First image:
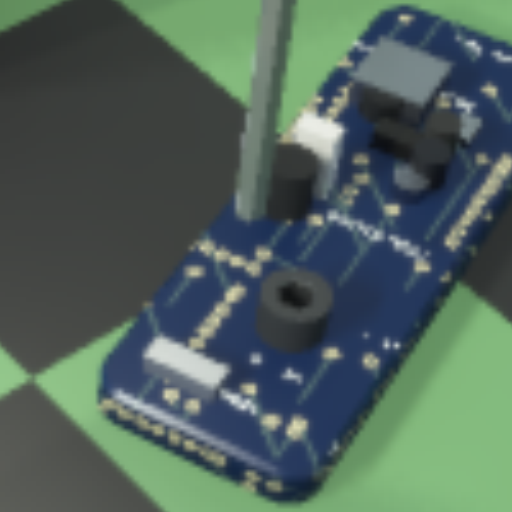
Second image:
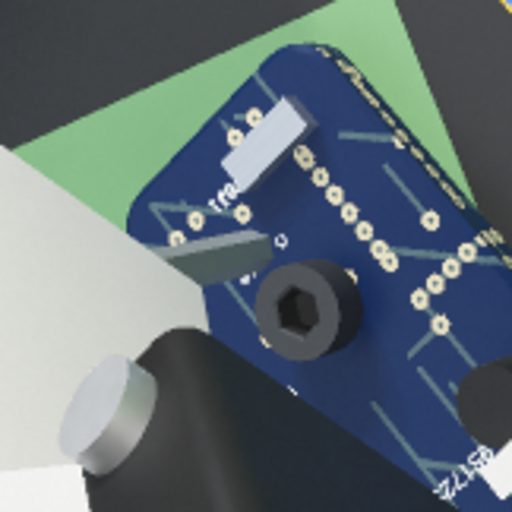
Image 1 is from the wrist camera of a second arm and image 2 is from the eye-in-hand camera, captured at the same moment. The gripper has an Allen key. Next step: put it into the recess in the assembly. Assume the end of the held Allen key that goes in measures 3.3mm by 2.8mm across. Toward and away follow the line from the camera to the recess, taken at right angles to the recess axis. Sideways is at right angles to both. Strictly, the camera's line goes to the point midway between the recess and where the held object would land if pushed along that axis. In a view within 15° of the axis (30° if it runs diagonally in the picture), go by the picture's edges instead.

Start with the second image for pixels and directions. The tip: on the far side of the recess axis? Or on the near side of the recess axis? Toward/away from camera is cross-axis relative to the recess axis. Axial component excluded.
near side
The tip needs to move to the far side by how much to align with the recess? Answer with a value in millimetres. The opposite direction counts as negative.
3.4
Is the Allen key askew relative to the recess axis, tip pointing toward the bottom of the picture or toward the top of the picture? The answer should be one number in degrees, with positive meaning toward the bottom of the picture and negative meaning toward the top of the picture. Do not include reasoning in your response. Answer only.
0
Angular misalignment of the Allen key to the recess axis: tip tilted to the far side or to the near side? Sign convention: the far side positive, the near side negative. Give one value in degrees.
2
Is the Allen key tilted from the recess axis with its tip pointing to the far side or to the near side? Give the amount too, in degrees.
far side, 2°
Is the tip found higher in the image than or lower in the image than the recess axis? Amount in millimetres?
higher, 5.2 mm
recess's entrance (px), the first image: (296, 294)
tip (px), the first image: (249, 211)
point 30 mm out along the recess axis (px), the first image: (341, 71)
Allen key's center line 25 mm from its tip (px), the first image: (278, 4)
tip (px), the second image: (256, 250)
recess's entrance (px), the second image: (296, 312)
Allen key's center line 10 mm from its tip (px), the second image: (201, 262)
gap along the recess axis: 11.5 mm
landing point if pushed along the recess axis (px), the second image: (317, 238)
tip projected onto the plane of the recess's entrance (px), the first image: (236, 291)
